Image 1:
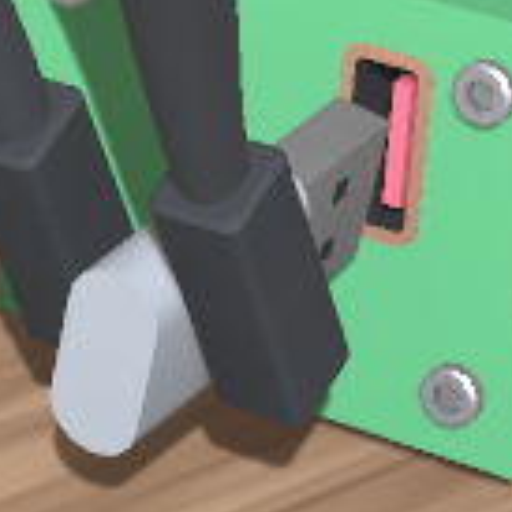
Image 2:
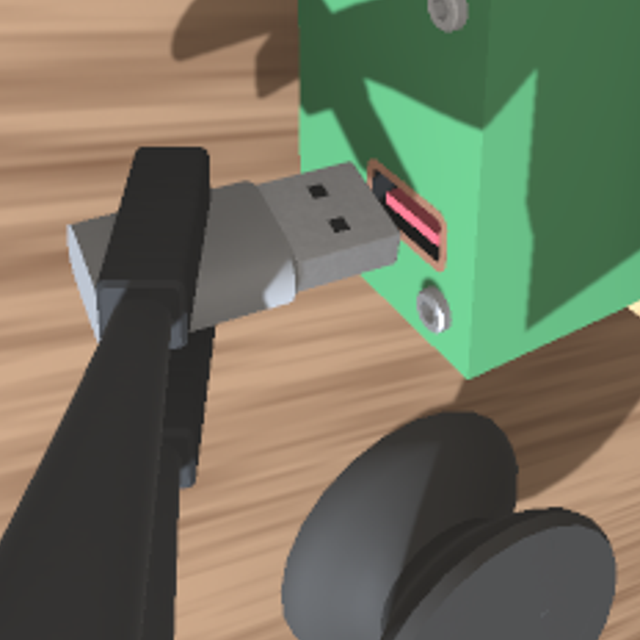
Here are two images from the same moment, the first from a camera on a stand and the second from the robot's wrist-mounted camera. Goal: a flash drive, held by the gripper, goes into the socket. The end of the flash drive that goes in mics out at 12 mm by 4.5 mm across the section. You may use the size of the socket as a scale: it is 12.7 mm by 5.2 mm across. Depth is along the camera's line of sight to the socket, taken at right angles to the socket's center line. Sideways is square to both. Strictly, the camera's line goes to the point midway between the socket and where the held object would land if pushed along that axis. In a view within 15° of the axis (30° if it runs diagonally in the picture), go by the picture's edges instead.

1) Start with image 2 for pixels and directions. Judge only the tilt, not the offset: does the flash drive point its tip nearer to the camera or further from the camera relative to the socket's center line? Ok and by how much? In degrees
Nearer, 5 degrees
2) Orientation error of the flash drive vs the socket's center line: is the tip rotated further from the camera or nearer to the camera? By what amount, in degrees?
Nearer, 5 degrees
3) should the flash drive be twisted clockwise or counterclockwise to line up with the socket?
counterclockwise
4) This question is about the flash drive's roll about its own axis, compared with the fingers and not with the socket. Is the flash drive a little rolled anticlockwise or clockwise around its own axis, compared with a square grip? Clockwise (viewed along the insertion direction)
Clockwise
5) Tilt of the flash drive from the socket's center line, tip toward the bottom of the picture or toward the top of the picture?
Down
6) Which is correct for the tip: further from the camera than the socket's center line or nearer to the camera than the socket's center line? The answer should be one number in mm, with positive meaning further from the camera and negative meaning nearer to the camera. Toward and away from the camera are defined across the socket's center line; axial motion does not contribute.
0.7
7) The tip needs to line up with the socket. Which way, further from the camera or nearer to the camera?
Nearer
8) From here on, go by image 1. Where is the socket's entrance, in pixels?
(380, 145)
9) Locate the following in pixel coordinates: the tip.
(348, 174)
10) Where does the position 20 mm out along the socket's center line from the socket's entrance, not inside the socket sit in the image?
(232, 233)
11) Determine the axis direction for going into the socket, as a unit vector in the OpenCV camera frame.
[0.61, -0.36, 0.71]
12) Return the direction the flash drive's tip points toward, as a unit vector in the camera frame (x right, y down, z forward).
[0.61, -0.45, 0.65]
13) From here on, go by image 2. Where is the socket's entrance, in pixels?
(405, 213)
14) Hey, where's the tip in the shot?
(374, 210)
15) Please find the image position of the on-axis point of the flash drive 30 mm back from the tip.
(101, 284)
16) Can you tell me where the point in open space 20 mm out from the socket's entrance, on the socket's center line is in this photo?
(241, 272)
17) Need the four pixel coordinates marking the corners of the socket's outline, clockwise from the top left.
(373, 166), (441, 222), (439, 264), (372, 205)
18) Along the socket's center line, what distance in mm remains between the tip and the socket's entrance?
3.1 mm
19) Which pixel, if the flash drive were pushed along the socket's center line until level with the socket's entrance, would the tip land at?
(397, 202)
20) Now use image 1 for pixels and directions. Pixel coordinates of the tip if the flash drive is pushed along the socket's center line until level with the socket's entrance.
(370, 161)
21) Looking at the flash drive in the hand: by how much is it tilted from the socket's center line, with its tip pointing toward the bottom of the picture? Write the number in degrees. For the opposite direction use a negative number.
-4
